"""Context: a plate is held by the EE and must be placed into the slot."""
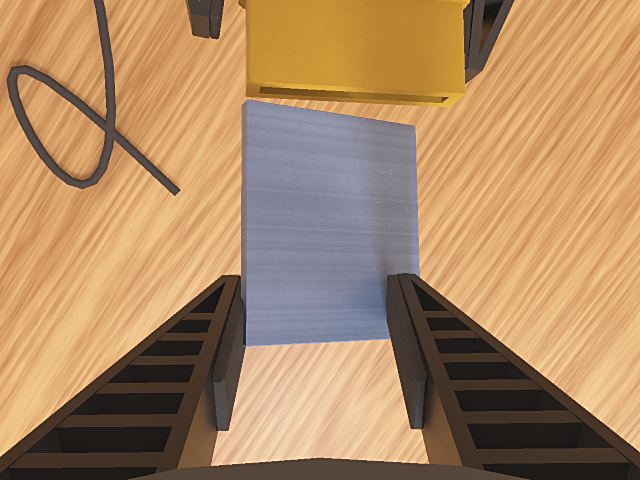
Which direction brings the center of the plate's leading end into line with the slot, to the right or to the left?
Right
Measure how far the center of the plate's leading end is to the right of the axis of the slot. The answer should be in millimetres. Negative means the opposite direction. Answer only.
-4.5
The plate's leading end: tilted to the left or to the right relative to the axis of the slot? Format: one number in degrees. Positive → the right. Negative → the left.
0
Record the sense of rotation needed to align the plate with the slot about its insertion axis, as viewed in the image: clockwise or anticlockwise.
anticlockwise
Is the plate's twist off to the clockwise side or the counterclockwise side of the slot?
clockwise
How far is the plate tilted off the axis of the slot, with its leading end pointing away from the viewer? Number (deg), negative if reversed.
+2
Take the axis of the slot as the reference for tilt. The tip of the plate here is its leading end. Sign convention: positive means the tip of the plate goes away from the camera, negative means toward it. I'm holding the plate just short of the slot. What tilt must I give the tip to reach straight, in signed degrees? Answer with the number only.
-2
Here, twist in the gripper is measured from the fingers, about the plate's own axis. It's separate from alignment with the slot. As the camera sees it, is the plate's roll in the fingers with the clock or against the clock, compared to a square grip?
with the clock
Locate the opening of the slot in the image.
(355, 95)
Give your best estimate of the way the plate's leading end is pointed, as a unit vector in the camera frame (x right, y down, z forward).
[-0.01, -0.99, 0.10]
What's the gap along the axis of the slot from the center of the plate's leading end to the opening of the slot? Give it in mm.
4.4 mm
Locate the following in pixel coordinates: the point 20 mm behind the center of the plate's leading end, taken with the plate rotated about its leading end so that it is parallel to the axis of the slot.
(335, 211)
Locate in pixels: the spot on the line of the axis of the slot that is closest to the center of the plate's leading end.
(355, 115)
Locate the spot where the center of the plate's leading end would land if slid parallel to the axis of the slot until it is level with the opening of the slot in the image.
(333, 94)
